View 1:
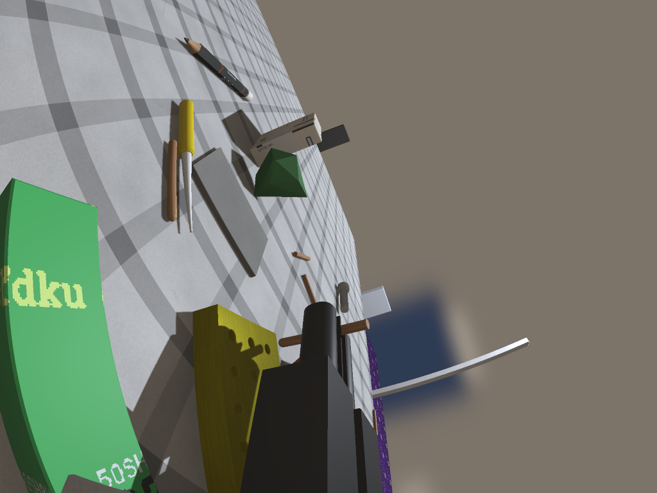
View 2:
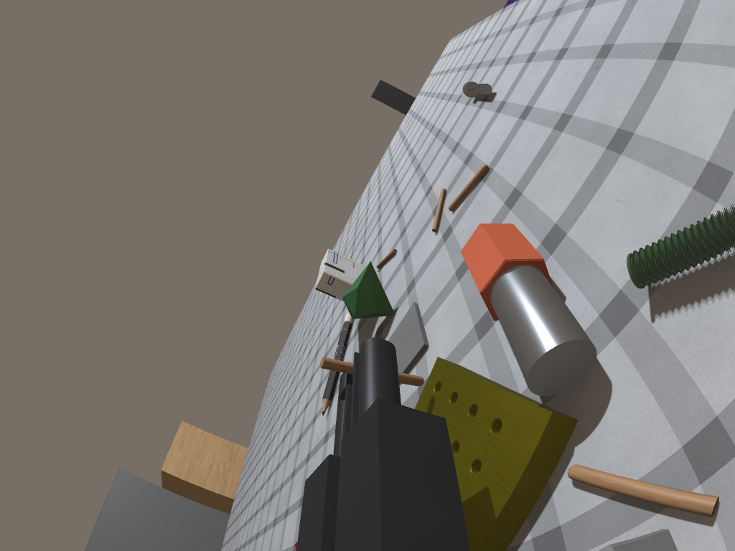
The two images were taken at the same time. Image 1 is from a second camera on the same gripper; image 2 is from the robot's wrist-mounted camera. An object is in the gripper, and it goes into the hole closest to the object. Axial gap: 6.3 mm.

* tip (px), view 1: (279, 343)
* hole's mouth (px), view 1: (267, 349)
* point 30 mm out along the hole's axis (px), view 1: (329, 333)
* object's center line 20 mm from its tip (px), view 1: (318, 335)
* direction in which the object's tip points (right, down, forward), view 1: [-0.89, 0.31, 0.33]
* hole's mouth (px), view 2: (437, 386)
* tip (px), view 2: (423, 381)
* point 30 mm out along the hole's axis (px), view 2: (371, 363)
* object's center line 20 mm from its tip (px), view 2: (377, 373)
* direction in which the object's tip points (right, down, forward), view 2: [0.91, 0.28, 0.31]
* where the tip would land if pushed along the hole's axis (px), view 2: (436, 386)
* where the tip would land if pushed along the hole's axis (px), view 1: (267, 346)

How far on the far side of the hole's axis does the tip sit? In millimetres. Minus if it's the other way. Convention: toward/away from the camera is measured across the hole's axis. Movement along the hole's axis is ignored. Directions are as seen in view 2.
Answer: 1.3

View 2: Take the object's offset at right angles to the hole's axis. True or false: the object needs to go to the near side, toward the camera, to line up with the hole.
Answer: True

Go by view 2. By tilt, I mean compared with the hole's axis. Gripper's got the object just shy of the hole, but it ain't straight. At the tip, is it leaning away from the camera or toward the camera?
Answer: Away

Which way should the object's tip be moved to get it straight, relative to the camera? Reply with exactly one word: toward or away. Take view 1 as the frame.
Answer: toward

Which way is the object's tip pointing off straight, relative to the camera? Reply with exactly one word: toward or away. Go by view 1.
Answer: away

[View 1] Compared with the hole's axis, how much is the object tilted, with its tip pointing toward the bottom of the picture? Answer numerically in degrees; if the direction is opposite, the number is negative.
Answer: -2.5
